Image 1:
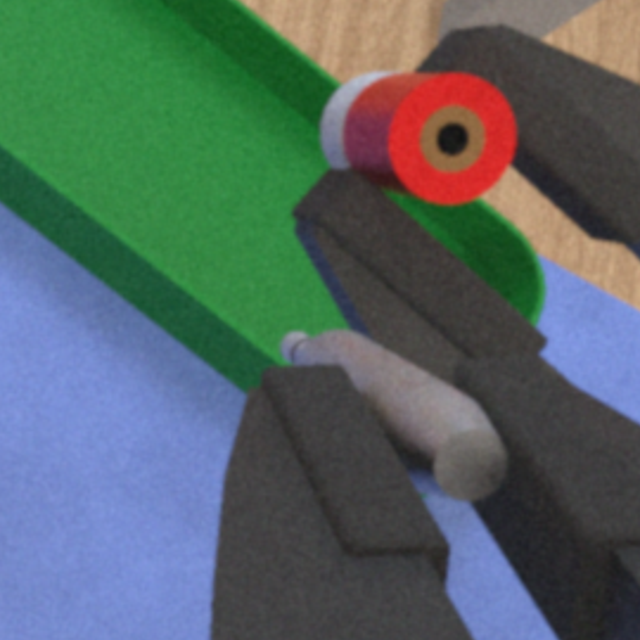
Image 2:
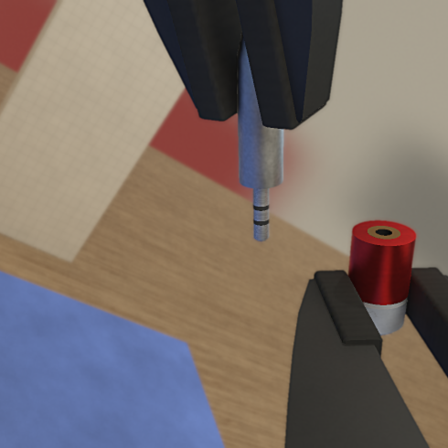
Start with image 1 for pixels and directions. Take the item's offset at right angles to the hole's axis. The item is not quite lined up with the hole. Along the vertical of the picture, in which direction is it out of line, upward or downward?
Downward
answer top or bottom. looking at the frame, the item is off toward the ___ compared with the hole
bottom
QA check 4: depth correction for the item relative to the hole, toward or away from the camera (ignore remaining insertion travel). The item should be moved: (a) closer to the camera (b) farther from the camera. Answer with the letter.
b
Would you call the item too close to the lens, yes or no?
Yes
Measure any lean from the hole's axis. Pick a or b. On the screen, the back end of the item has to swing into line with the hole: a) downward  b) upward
b
